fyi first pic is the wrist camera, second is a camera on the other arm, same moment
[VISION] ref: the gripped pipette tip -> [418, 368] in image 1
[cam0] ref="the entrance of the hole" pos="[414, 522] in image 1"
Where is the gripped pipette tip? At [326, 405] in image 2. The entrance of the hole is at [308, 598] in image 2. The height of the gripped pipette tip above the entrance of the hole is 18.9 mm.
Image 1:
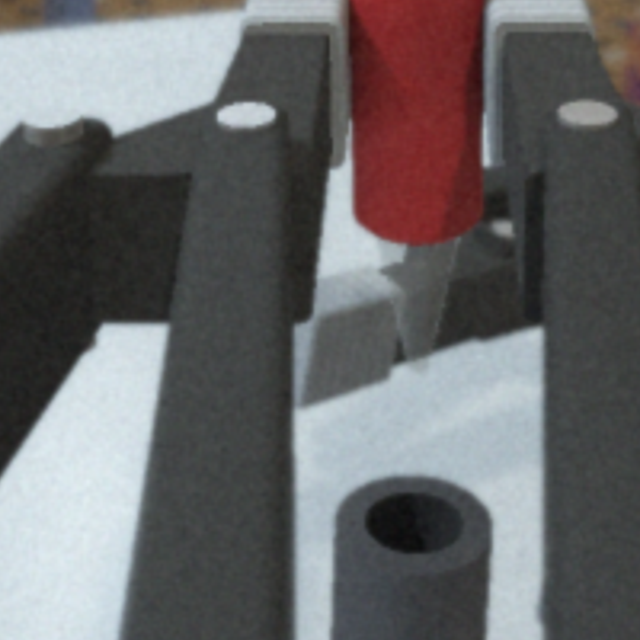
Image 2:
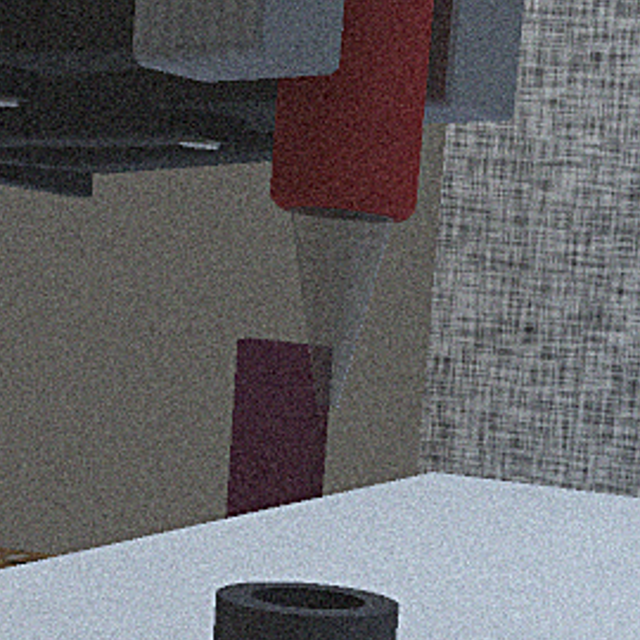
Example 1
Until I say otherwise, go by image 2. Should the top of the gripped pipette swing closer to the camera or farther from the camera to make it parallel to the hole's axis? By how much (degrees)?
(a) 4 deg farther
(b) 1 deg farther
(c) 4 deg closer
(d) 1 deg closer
c

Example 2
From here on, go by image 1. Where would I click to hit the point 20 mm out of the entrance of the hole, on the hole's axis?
[421, 360]

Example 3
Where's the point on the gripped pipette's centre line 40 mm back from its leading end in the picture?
[416, 24]

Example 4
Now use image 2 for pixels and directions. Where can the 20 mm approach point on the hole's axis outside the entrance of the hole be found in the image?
[323, 393]

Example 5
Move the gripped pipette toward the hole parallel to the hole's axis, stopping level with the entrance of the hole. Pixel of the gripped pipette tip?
[312, 598]

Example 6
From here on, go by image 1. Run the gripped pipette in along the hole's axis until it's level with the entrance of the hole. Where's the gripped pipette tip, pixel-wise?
[411, 520]

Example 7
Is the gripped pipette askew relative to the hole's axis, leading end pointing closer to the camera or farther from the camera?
farther

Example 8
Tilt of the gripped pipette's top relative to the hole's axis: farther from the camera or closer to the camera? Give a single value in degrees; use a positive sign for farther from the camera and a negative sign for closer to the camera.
-3
